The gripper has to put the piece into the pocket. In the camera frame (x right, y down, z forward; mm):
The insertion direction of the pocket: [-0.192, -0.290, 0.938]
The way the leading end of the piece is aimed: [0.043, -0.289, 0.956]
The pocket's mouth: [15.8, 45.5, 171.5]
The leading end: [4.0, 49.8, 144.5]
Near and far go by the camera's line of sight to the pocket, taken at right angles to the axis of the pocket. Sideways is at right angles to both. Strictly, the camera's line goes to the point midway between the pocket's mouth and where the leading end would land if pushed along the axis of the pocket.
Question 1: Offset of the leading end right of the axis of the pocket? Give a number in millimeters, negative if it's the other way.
-14
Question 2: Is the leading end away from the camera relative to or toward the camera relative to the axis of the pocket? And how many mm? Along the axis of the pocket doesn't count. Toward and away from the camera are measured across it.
toward, 10 mm
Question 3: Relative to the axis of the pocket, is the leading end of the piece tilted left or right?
right
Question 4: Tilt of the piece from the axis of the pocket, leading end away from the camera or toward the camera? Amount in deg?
away, 5°
